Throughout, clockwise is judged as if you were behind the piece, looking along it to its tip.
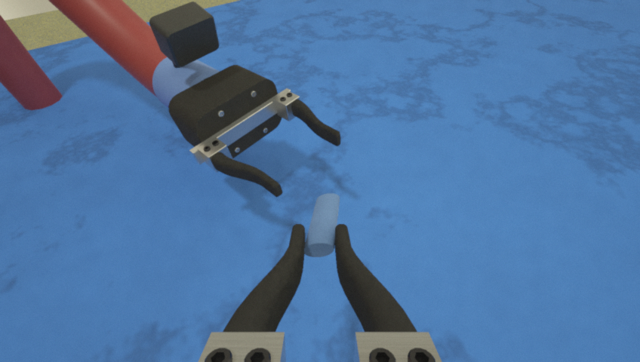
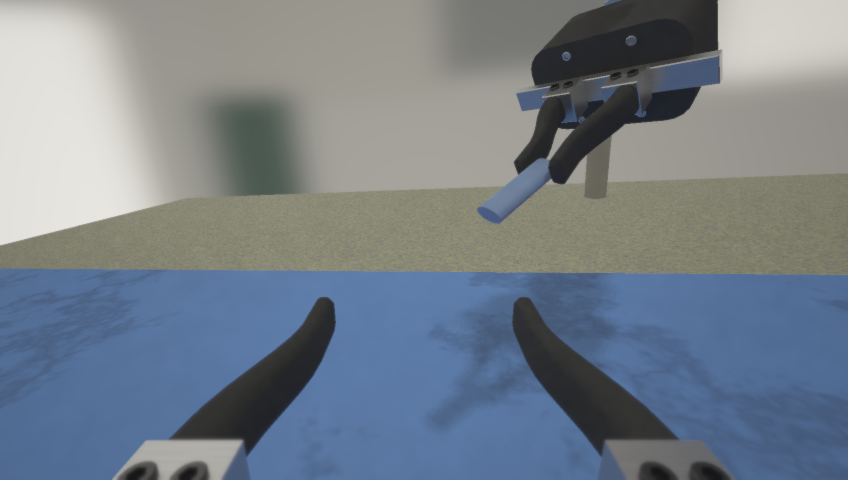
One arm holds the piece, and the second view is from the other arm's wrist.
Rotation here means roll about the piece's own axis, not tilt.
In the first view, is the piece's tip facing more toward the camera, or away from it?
Away
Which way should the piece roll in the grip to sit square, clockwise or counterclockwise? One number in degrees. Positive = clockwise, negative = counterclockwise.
14
